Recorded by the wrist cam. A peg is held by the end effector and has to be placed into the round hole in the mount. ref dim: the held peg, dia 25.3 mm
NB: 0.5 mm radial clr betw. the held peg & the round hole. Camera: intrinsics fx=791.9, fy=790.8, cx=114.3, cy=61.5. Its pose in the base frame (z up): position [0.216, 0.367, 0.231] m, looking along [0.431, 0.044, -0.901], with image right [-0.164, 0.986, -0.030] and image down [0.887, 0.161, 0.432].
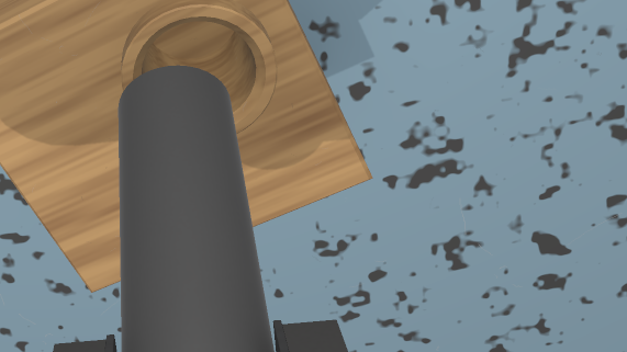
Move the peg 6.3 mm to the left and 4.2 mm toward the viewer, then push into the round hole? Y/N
No. That move goes the wrong way. Swing the peg's tail end 14° toward the viewer, pivoting on its tip. Move the peg 6.3 mm to the right and 4.2 mm toward the viewer. Then slide it straight in.

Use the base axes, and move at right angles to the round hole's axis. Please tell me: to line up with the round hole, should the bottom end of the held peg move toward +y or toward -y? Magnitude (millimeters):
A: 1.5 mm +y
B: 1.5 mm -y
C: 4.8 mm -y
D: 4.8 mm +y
D

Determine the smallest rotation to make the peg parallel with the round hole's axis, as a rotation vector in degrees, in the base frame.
[4, -14, 0]

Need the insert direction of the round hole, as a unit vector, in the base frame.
[0.00, 0.00, -1.00]

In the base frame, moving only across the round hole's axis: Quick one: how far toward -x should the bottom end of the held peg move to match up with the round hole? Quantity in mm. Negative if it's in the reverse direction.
5.9

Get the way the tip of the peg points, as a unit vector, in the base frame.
[-0.24, -0.08, -0.97]
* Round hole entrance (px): (199, 77)
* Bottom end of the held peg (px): (174, 108)
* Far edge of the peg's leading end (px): (179, 147)
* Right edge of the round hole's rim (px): (257, 71)
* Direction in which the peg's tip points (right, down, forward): [-0.01, -0.64, 0.77]
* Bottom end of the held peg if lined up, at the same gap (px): (200, 88)
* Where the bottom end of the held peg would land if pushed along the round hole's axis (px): (173, 96)
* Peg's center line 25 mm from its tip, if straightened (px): (179, 169)
